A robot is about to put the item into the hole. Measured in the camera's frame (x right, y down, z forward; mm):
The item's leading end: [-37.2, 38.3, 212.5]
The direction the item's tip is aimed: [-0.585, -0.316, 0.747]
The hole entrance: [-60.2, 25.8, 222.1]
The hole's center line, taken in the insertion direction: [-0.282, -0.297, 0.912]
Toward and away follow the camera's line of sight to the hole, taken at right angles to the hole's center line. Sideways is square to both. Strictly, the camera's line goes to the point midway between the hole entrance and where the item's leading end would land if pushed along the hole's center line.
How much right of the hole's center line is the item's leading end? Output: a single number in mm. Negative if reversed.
+18

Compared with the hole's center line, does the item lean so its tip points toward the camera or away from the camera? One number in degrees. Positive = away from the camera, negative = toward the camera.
-6

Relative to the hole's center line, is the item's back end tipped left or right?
Right

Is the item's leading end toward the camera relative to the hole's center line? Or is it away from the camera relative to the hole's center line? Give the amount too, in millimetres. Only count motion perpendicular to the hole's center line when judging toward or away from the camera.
10 mm away
